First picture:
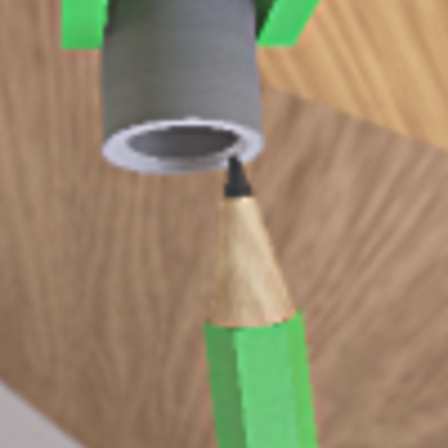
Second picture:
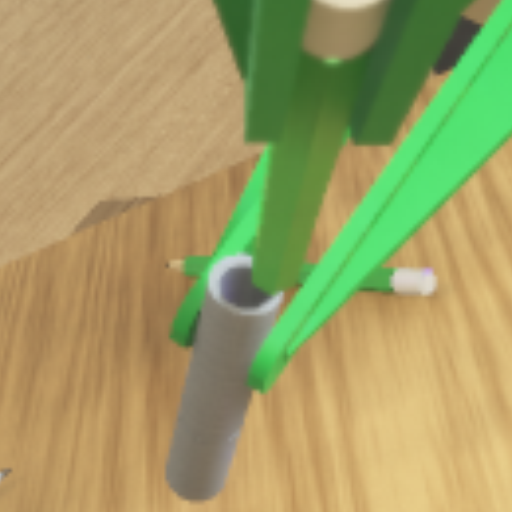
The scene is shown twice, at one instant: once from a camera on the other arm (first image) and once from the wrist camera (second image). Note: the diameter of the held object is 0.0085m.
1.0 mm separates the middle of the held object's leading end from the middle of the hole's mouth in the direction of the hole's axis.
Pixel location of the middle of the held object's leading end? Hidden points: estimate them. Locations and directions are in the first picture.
(233, 155)
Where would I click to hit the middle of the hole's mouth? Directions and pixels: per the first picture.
(182, 148)
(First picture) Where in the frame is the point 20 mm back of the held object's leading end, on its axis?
(260, 387)
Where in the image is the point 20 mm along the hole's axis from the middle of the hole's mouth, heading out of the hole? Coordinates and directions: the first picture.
(193, 383)
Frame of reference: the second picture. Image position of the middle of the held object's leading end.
(269, 289)
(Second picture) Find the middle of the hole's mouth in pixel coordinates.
(246, 284)
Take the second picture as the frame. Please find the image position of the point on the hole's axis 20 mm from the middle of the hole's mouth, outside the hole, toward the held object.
(265, 211)
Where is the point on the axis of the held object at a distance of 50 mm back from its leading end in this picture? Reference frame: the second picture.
(287, 212)
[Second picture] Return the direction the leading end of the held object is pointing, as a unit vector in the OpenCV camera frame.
[0.01, 0.26, 0.97]
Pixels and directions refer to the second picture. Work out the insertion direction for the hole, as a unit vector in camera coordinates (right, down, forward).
[-0.13, 0.64, 0.76]
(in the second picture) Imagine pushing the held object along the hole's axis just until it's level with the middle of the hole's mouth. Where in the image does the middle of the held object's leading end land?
(268, 292)
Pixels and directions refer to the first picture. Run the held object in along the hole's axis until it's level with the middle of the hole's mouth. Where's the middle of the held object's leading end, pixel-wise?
(233, 144)
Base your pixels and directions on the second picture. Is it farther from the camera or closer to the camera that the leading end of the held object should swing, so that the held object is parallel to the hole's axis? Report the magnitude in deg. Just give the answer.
Closer, 26 deg
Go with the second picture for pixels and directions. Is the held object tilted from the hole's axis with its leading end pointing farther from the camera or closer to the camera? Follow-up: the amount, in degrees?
Farther, 26 deg
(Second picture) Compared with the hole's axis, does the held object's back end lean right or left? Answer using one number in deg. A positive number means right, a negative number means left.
-1
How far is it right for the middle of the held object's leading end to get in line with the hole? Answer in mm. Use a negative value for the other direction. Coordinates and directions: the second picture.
-4.2
